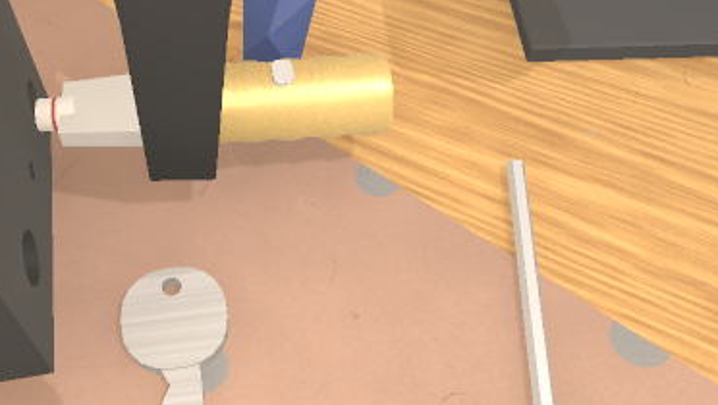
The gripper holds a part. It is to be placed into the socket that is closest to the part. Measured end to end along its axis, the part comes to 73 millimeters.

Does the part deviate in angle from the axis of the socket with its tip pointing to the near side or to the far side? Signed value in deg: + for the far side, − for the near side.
2

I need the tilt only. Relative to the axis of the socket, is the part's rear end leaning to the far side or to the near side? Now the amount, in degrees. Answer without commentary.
near side, 2°

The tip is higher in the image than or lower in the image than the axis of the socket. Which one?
lower

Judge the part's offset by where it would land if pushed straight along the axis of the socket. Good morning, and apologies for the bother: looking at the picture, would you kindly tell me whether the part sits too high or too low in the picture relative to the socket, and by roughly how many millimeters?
Too low, by 4 mm
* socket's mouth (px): (32, 97)
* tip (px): (39, 115)
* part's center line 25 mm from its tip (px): (155, 107)
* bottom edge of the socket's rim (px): (35, 115)
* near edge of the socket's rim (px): (28, 97)
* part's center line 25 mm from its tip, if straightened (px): (154, 95)
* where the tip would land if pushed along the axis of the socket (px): (36, 115)
